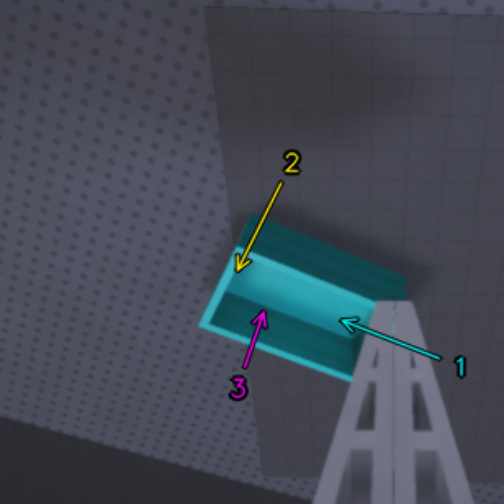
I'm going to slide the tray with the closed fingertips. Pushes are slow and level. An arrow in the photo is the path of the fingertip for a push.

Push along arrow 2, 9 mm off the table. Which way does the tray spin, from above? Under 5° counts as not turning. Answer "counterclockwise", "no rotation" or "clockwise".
counterclockwise

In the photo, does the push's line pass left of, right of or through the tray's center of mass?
Left of it
